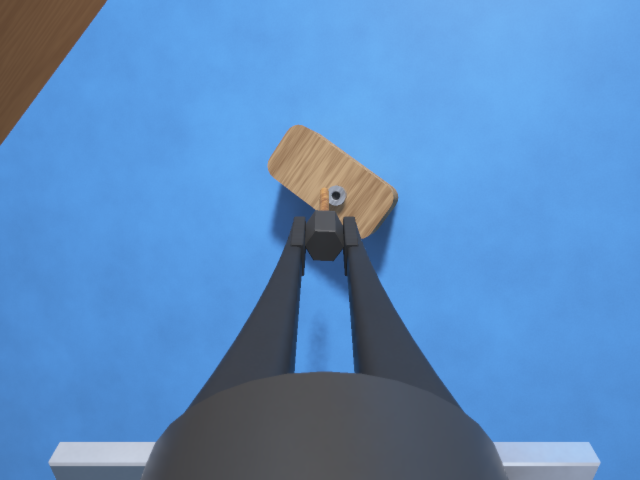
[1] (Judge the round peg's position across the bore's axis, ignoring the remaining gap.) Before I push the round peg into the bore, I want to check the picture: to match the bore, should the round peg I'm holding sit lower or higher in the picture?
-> lower
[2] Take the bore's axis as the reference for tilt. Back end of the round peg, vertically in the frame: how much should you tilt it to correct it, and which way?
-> 24°, up
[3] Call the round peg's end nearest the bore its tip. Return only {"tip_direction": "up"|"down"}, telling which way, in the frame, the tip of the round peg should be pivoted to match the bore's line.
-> {"tip_direction": "down"}
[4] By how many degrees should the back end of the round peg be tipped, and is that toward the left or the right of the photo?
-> 13°, toward the left.
